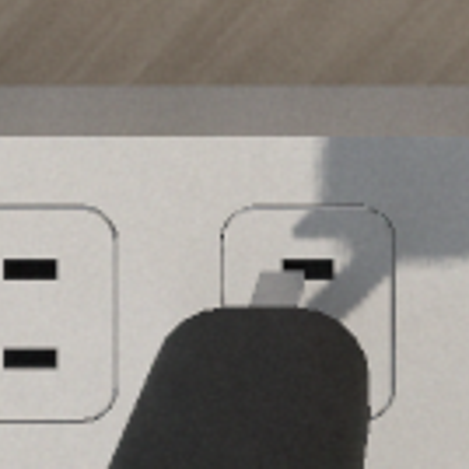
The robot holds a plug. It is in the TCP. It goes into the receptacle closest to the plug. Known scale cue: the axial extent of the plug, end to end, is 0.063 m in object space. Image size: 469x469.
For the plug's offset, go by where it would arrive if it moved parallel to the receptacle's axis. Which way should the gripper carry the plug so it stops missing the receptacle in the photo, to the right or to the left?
It should carry it to the right.
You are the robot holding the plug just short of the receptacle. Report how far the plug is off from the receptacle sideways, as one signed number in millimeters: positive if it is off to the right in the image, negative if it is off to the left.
-3 mm
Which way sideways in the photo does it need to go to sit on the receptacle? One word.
right
